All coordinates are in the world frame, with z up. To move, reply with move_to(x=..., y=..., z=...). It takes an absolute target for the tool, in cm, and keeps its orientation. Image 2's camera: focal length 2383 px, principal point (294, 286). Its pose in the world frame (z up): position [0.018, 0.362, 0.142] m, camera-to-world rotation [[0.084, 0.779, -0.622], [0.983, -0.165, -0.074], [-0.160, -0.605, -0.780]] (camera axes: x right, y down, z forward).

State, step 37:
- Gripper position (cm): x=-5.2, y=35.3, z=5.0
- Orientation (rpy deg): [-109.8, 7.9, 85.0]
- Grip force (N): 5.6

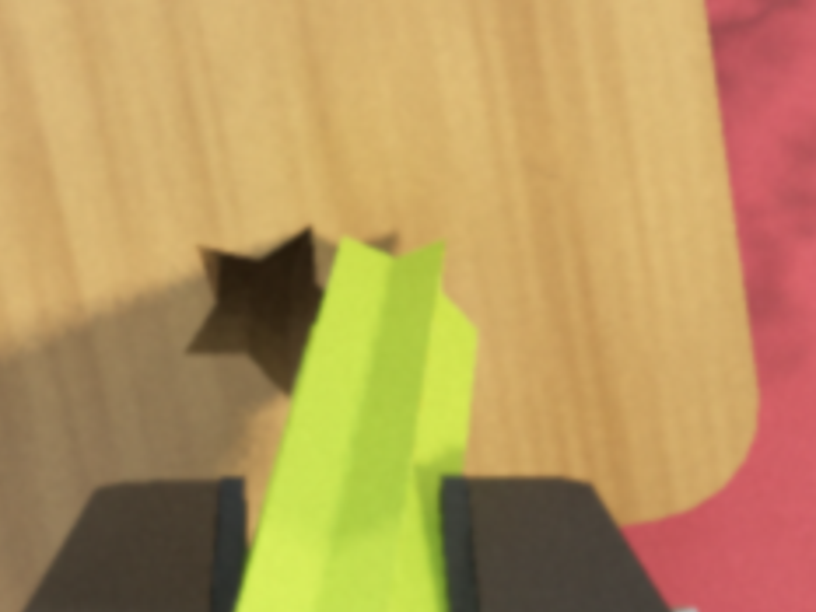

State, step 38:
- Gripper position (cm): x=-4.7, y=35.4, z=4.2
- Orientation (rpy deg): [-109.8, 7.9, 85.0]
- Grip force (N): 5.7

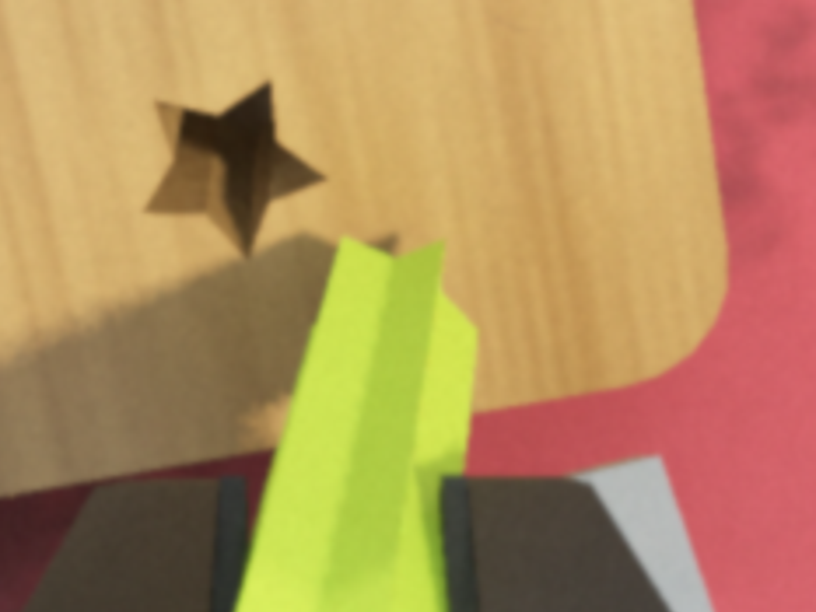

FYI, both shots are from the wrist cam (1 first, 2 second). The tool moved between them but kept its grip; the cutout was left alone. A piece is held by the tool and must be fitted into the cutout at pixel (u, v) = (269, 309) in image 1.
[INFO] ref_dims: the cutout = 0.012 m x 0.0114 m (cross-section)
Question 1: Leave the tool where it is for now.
move_to(x=-4.7, y=35.4, z=4.2)
